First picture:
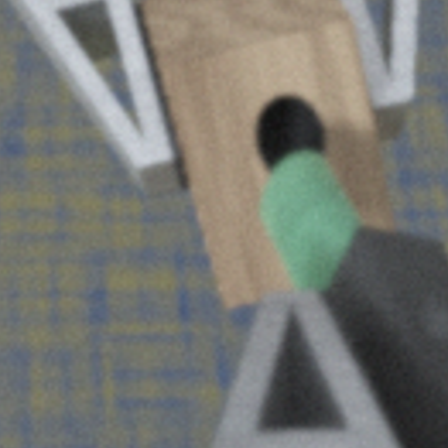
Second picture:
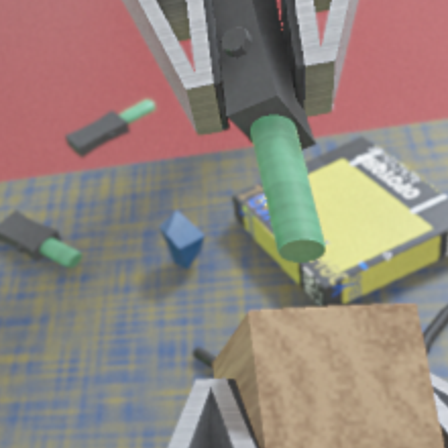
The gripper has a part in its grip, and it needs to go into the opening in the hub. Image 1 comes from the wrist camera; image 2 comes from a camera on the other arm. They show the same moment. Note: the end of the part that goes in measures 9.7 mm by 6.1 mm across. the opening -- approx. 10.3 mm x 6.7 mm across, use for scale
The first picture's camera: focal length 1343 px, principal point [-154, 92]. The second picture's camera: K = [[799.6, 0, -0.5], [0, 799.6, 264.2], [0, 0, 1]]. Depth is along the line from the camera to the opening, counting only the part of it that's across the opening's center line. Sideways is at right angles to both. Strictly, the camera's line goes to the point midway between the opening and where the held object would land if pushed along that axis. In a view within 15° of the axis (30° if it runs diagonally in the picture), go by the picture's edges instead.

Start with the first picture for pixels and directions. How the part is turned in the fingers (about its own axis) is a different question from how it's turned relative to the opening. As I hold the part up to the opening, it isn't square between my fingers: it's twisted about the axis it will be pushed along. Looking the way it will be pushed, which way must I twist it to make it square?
Counterclockwise
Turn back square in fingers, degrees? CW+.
-18°
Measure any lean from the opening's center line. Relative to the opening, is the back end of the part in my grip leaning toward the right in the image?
Yes
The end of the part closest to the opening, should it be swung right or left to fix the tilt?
It should be swung right.
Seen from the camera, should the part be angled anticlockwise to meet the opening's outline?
Yes
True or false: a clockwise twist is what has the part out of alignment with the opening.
True
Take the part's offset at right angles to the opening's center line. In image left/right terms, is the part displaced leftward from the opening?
Yes
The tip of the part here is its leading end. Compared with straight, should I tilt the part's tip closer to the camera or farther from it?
Farther from the camera.
